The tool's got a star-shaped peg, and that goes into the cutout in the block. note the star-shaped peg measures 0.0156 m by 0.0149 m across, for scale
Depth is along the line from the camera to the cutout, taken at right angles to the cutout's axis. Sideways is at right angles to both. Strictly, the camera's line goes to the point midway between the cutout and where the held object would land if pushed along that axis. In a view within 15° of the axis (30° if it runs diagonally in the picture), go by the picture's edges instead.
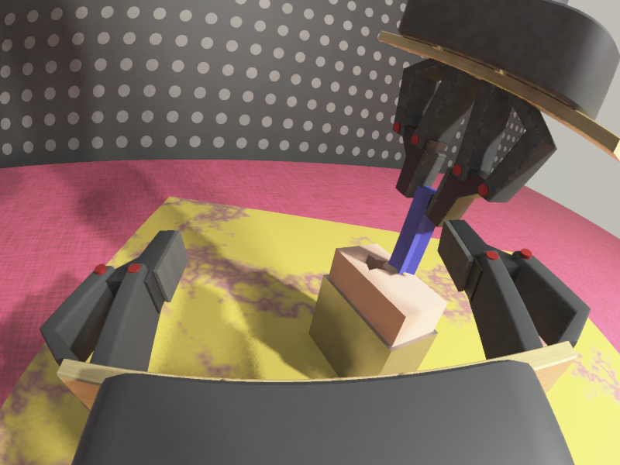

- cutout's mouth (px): [373, 263]
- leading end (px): [401, 267]
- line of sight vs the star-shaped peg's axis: 62 deg
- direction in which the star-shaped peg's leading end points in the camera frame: [-0.22, 0.86, 0.46]
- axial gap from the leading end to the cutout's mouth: 3.5 mm
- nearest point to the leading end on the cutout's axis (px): [375, 257]
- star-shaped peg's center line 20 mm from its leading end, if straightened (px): [413, 235]
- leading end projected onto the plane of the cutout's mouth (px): [399, 272]
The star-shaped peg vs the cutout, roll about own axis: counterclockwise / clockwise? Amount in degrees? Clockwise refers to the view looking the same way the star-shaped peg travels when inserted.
0 deg
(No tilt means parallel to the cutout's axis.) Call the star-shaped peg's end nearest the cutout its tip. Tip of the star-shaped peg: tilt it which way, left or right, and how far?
3° to the right
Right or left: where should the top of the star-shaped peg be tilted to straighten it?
left
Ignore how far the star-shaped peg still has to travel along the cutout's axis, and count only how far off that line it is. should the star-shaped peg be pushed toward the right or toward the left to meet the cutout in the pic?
toward the left
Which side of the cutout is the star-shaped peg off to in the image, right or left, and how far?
Right, 15.5 mm
